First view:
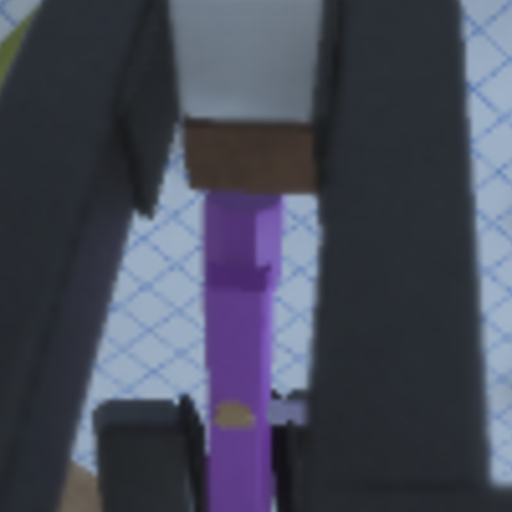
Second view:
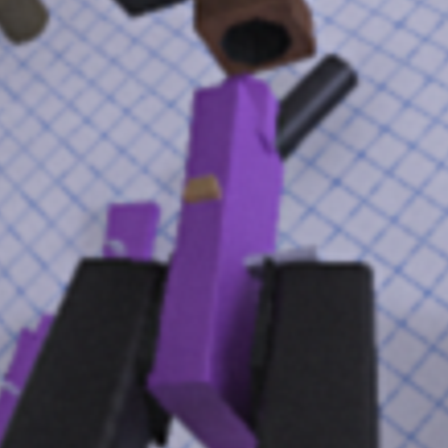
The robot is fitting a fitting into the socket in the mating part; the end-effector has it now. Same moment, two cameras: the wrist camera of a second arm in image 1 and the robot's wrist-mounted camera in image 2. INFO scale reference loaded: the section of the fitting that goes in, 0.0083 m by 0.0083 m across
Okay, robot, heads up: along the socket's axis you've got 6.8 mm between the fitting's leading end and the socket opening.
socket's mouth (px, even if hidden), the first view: (265,155)
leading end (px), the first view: (243,195)
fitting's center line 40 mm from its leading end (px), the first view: (242,478)
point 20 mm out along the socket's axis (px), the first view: (276,299)
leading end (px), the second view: (244,96)
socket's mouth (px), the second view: (256,42)
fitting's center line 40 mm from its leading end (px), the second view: (217,355)
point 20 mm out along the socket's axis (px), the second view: (264,165)
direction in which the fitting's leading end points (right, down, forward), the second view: [0.01, -0.66, 0.75]
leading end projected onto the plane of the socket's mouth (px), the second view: (242,57)
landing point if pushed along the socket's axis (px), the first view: (239,143)

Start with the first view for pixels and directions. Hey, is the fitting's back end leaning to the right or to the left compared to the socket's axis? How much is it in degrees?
left, 5 degrees

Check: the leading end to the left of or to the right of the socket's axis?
left

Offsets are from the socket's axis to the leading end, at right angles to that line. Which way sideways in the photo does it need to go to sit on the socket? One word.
right

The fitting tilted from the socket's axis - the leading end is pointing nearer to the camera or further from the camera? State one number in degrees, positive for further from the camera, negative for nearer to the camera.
10

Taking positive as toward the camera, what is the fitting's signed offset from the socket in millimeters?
-2.6 mm

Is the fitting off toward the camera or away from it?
away

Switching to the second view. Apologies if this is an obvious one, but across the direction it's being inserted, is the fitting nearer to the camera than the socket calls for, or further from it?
further

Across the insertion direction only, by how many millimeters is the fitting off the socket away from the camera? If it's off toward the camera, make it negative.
+3.0 mm
